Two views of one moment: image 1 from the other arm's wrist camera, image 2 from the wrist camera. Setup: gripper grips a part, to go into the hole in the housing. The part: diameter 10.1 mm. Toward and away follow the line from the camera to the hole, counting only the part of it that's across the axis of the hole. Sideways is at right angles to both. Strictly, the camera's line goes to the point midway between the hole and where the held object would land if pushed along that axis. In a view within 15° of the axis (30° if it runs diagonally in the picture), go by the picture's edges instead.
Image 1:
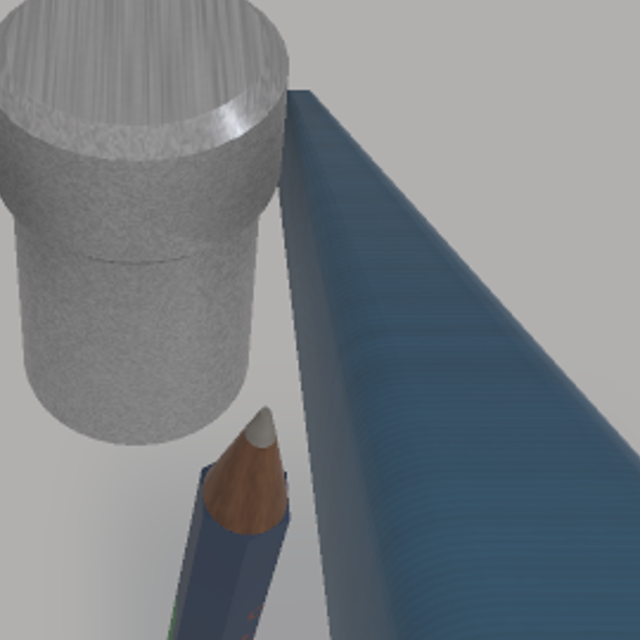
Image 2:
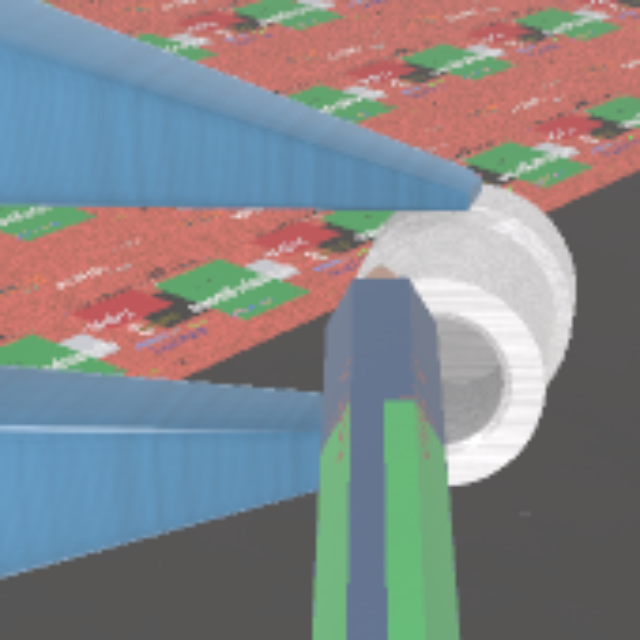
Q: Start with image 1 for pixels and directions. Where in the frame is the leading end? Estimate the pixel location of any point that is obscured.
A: (266, 411)
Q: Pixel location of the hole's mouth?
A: (136, 350)
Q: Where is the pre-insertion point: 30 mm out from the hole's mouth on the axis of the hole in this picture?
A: (136, 534)
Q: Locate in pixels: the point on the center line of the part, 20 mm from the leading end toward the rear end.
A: (240, 513)
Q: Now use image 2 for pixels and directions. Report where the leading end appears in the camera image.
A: (380, 268)
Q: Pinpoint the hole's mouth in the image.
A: (438, 384)
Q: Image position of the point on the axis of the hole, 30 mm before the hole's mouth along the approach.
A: (404, 487)
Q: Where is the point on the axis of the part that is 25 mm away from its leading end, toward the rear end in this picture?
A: (382, 361)
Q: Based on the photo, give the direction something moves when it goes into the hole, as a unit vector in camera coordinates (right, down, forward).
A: [0.13, -0.48, 0.87]
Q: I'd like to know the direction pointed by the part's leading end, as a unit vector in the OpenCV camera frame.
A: [0.00, -0.54, 0.84]
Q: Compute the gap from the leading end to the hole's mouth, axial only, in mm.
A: 2.1
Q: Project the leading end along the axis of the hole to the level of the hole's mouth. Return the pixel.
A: (383, 263)
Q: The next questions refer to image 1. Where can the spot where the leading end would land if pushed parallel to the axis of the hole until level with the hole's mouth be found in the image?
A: (267, 397)
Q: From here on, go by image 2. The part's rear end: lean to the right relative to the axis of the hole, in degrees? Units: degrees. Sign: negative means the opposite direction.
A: 8.1
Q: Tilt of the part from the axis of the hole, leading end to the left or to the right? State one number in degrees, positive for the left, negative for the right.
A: 8.1
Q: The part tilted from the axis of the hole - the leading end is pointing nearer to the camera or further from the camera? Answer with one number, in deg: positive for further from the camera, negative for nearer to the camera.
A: -1.1
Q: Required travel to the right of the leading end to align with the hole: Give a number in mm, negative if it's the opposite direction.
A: 9.5
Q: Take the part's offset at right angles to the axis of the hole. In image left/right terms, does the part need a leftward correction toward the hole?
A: No
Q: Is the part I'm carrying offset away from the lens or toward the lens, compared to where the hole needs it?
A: It's offset toward the lens.
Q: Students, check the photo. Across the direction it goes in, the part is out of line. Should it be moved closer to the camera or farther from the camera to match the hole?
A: Farther
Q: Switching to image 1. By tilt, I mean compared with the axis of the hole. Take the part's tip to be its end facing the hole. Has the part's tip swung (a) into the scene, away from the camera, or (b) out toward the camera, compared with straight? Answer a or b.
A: b
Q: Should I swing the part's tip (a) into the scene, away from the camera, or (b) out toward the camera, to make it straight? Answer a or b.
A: a
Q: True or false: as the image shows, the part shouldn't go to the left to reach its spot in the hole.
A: False
